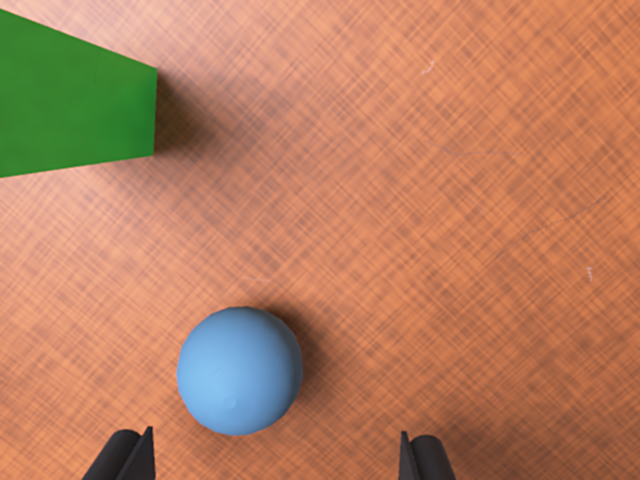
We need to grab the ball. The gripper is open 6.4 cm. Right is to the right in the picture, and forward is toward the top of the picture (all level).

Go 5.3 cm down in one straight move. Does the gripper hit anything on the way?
Yes
